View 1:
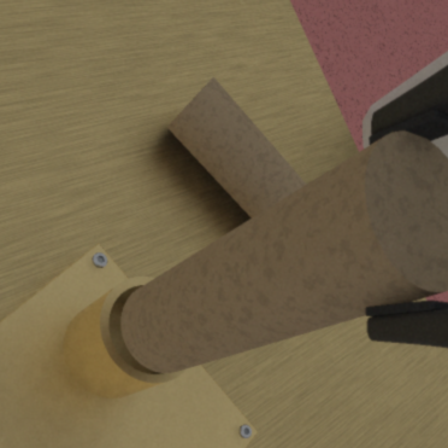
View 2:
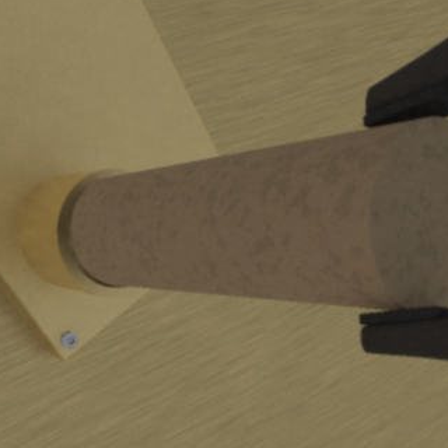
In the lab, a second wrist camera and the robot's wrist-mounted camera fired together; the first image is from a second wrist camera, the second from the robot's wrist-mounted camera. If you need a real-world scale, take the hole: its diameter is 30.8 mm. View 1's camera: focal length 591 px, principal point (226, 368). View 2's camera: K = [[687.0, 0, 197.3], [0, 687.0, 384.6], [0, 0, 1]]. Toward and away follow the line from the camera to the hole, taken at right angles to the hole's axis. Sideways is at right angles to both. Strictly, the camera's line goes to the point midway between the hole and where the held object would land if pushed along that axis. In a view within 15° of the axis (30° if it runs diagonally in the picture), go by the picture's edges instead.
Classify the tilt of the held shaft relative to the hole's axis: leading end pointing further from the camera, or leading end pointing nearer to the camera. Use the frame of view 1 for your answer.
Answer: Further
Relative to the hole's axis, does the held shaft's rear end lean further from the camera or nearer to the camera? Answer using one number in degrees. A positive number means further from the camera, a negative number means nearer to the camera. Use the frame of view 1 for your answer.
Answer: -3
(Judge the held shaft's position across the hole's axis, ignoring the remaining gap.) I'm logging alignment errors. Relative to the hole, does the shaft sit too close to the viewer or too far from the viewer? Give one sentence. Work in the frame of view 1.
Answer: It sits too far from the viewer.
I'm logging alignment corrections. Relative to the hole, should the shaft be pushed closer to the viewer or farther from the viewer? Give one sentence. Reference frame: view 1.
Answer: It should be pushed closer to the viewer.
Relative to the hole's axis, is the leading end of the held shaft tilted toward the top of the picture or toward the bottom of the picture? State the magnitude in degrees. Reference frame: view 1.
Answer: Up, 1 degree
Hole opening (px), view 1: (151, 329)
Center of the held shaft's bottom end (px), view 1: (163, 327)
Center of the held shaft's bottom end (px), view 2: (120, 231)
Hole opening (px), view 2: (117, 234)
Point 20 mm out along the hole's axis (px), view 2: (149, 236)
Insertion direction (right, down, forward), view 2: [-0.53, -0.20, 0.82]
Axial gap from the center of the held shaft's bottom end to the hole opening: 5.3 mm
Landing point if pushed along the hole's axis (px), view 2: (112, 231)
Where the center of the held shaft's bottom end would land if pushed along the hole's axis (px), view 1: (156, 331)
